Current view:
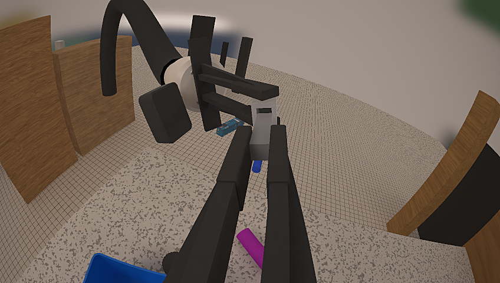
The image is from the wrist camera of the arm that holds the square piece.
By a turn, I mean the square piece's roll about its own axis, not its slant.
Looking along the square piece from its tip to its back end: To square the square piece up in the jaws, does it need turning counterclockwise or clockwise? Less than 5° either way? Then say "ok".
ok
